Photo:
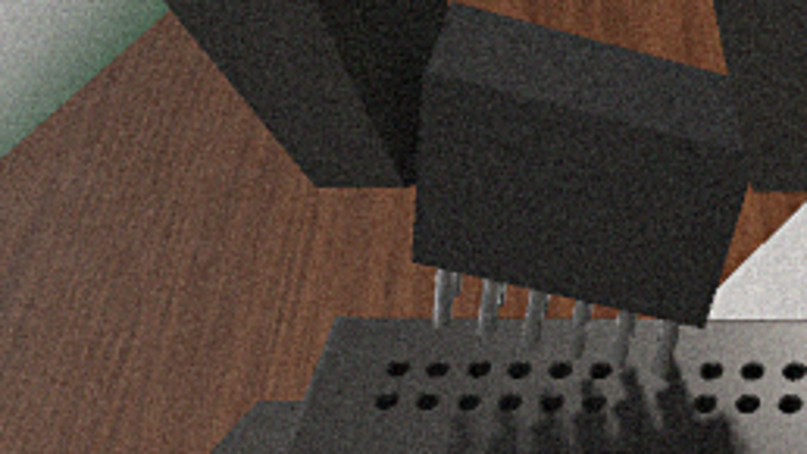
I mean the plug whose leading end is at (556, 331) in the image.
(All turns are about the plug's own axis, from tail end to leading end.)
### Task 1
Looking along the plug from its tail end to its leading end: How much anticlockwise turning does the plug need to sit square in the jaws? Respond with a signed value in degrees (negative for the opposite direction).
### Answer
-2
